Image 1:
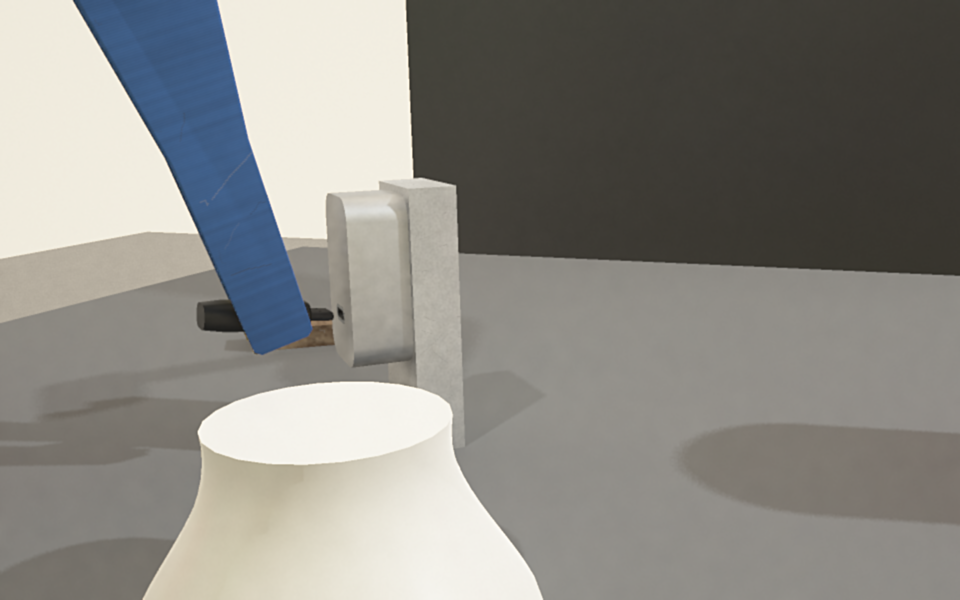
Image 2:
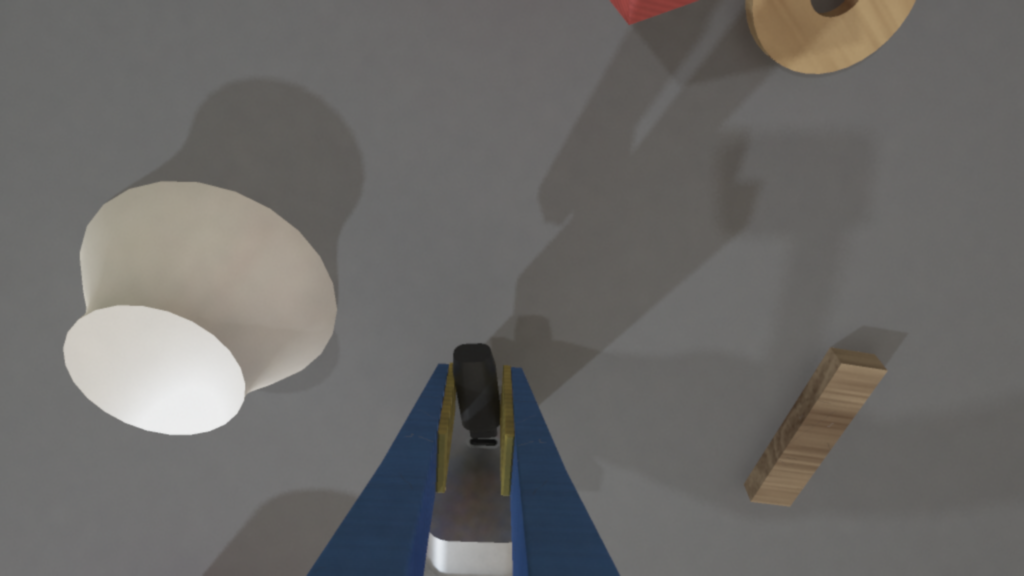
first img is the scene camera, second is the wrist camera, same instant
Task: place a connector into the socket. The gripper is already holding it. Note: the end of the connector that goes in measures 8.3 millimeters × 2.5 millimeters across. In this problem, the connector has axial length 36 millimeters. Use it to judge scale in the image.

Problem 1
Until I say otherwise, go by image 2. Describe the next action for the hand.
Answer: Tilt the connector's rear end 7° to the right and 7° away from the viewer, pivoting on its tip. Then guide it straight in.
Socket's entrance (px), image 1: (340, 313)
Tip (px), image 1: (329, 314)
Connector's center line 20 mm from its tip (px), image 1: (259, 315)
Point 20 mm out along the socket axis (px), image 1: (269, 320)
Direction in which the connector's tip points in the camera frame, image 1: [0.88, -0.01, 0.47]
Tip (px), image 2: (483, 435)
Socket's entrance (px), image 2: (483, 442)
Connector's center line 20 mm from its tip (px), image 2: (477, 391)
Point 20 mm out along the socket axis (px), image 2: (486, 393)
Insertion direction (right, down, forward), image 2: [-0.07, 0.83, 0.56]
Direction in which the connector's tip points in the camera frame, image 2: [0.06, 0.76, 0.65]
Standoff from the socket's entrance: 3.3 mm
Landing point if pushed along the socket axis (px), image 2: (483, 442)
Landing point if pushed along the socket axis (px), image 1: (340, 313)
